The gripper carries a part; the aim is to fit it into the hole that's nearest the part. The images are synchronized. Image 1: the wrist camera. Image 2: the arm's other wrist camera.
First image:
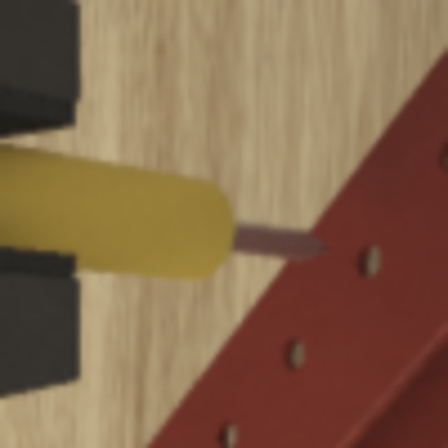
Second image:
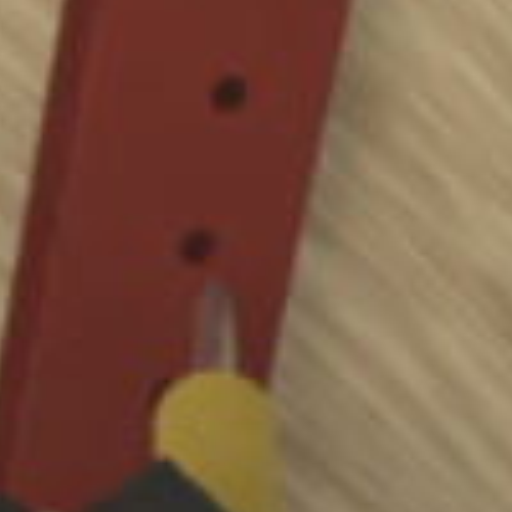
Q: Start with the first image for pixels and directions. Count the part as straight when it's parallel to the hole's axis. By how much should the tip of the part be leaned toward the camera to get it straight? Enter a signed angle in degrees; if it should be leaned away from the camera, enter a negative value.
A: 17°
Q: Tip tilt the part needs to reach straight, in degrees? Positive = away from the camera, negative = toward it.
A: -17°
